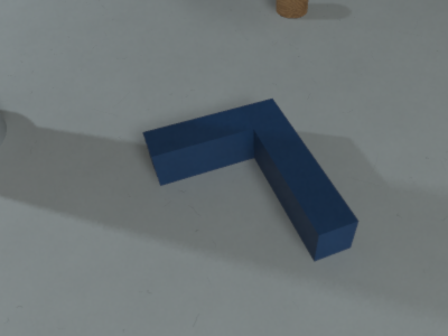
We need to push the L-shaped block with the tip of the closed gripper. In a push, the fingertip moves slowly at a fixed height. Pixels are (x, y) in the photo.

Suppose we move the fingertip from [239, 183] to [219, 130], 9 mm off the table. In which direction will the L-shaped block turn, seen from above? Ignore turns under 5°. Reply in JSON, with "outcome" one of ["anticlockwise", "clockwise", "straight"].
{"outcome": "clockwise"}
